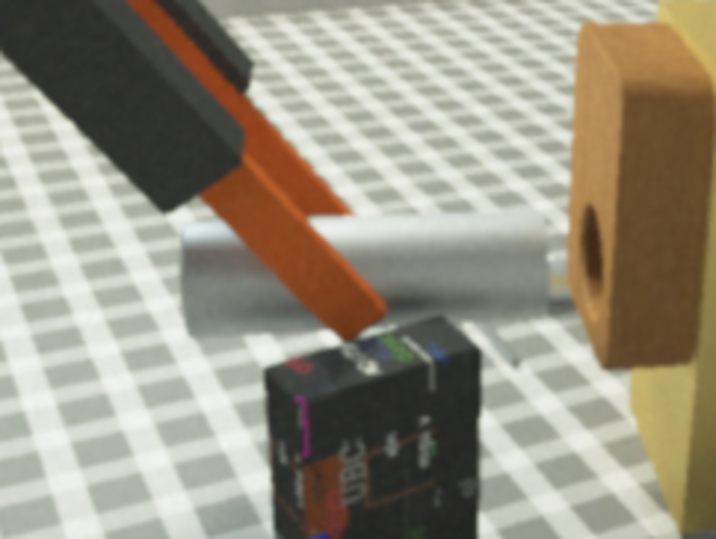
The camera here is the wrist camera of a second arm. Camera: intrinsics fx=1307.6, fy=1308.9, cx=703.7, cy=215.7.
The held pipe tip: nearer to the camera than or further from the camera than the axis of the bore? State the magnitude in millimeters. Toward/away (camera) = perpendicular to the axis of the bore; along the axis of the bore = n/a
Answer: Hard to tell from this view: probably between 12 mm nearer and 3 mm further. A closer look or another angle would help.
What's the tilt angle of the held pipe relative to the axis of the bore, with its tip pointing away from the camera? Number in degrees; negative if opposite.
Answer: 0
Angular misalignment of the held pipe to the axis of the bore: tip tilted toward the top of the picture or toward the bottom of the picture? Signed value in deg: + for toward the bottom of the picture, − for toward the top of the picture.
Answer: 0
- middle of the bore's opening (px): (591, 261)
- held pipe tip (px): (540, 264)
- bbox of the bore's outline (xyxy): [581, 207, 602, 316]
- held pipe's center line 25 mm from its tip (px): (429, 269)
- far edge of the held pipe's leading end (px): (532, 264)
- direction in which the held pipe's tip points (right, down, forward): [0.96, -0.04, 0.28]
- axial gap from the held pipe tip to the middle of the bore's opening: 12 mm
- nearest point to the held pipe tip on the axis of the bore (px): (540, 264)
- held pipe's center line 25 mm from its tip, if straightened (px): (429, 269)
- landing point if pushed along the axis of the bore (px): (591, 262)
